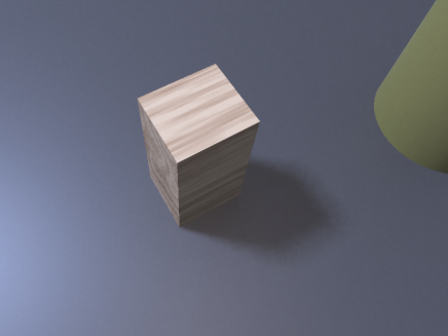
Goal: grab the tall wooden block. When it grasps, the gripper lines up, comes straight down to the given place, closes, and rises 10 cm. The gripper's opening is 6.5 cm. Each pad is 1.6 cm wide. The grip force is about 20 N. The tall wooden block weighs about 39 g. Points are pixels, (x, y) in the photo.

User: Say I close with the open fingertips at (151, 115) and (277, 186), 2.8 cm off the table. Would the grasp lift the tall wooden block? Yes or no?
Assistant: Yes
